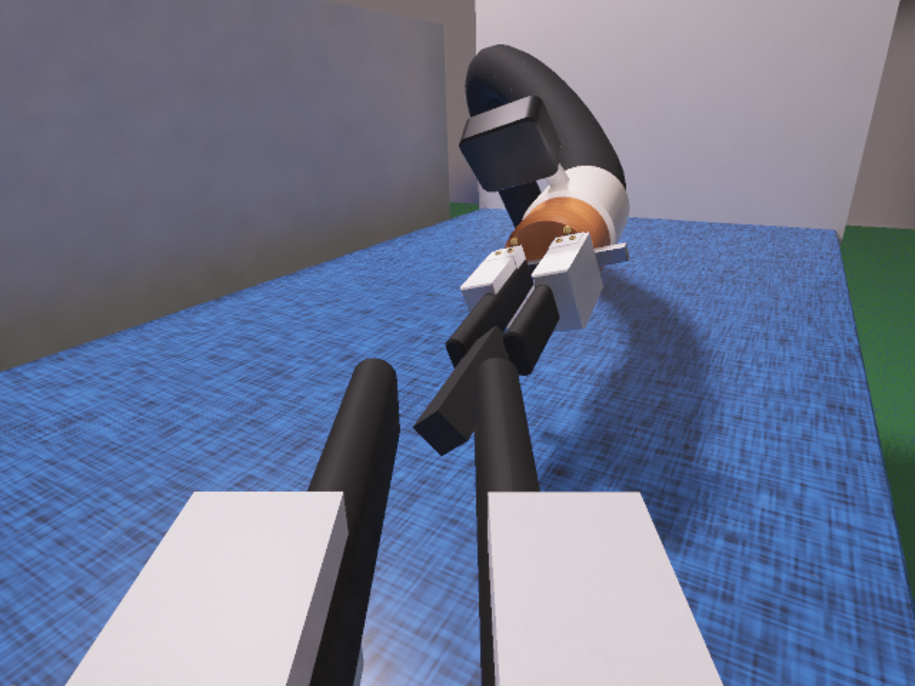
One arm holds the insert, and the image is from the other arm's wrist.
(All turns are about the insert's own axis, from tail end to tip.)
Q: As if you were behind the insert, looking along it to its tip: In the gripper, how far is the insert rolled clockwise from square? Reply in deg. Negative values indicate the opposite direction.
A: 27

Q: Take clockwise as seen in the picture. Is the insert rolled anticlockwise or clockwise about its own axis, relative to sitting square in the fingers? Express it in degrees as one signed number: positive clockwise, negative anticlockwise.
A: -27
